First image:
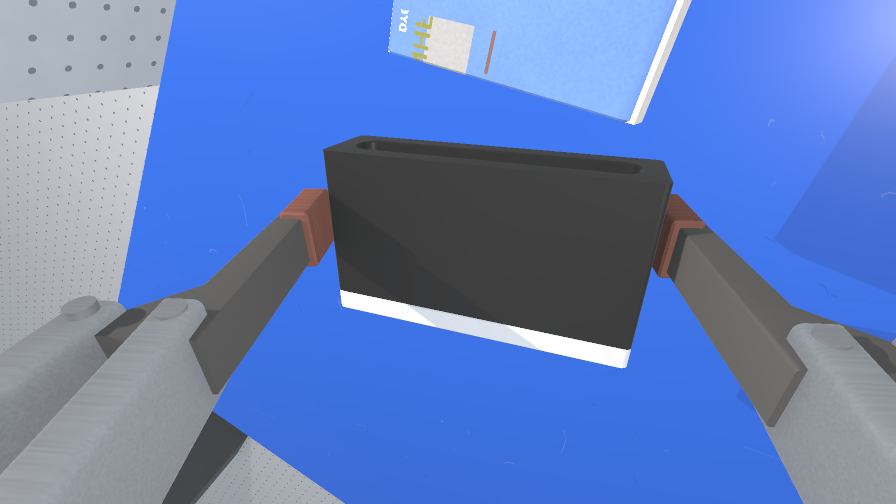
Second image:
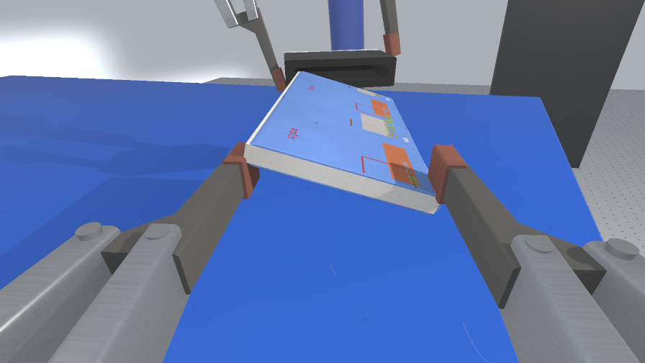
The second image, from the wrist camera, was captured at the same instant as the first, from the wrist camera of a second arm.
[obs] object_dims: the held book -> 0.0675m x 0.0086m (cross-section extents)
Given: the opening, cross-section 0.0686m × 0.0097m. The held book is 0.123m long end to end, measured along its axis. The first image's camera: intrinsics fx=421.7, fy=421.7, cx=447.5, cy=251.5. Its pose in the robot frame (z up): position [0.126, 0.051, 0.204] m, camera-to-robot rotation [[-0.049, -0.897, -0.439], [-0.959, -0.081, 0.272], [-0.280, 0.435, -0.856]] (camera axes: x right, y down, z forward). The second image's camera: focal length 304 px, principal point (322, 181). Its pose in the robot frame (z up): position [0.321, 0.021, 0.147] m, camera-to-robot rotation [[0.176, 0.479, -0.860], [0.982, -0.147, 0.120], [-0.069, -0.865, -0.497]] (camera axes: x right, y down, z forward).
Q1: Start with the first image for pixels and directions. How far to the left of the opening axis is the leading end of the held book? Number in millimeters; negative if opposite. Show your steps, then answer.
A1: Tip at (498, 82), opening at (486, 155)
Gap along the axis ≈ 15.6 mm
Pushed straight in, it lands at (494, 147)
Its miss has a component of 6.9 px to the right
Scale that way ≈ 4.06 px/mm
Offset = 6.9 / 4.06 = 1.7 mm
Answer: -1.7

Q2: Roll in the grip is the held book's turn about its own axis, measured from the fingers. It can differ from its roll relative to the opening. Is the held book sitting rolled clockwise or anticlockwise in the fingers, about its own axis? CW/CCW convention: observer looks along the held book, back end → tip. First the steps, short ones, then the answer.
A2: Across its tip, its midline runs from (395, 51) to (635, 122)
Square in the fingers, that would run from (374, 51) to (639, 117)
So it's rolled about 16° clockwise
Answer: Clockwise

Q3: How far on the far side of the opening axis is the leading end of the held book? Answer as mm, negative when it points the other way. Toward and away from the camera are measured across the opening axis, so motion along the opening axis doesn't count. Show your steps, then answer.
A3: The first image: tip at (498, 82), opening at (486, 155)
The second image: tip at (345, 90), opening at (341, 73)
Let g be the gap along the axis, d the offset away from the first image's camera, and s the offset to the right in the first image
s ≈ 1.7 mm
In the first image it looks 17.0 mm out along the axis: 0.97 g + 0.23 d = 17.0
In the second image it looks 9.8 mm out along the axis: 0.25 g + 0.84 d - 0.48 s = 9.8
Solving: g = 15.6 mm, d = 8.0 mm
Answer: 8.0

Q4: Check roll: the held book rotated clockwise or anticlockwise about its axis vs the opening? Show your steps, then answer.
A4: Across its tip, its midline runs from (395, 51) to (635, 122)
Matched to the opening, that would run from (374, 51) to (639, 117)
So it's rolled about 16° clockwise
Answer: Clockwise

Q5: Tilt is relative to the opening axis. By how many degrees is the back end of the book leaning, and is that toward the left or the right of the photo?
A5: 10°, toward the right.

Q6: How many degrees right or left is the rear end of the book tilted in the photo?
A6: 10° right.

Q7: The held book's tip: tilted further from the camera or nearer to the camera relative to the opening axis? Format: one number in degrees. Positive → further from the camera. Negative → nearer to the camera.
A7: 3

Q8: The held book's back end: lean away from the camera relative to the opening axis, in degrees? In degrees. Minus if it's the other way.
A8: -3
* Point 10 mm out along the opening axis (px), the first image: (489, 111)
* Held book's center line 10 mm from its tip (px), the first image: (508, 35)
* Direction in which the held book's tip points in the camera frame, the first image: [-0.18, 0.85, 0.49]
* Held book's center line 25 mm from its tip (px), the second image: (345, 100)
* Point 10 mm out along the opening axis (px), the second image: (343, 76)
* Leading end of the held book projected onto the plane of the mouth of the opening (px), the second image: (341, 85)
